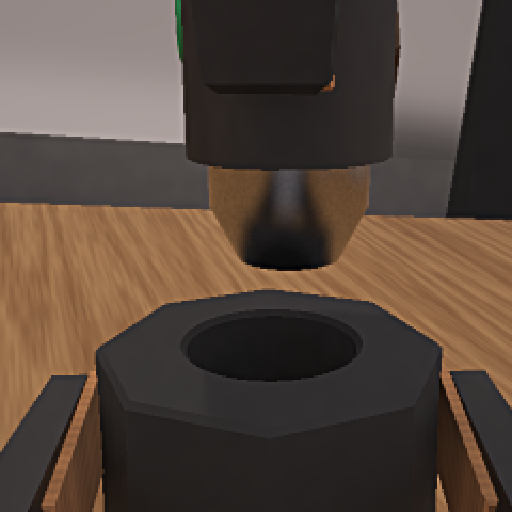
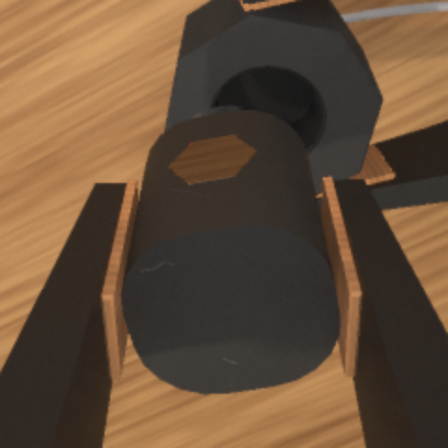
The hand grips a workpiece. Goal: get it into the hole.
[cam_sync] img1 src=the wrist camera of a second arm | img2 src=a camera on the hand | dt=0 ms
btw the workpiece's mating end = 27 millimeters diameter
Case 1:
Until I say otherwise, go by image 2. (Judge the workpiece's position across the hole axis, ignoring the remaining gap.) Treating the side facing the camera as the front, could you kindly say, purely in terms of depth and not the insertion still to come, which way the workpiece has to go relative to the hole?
Toward the back
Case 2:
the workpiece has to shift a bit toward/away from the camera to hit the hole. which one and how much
away, 1.6 mm
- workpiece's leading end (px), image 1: (289, 253)
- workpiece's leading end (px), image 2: (229, 139)
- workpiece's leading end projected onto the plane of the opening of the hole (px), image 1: (289, 320)
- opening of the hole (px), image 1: (271, 341)
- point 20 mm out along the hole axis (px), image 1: (270, 222)
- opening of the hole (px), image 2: (267, 119)
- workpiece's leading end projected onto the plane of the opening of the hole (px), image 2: (229, 114)
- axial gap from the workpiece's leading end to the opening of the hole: 12.2 mm
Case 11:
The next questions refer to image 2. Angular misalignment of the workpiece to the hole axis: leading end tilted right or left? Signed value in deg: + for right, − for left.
-1
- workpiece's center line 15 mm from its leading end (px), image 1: (288, 168)
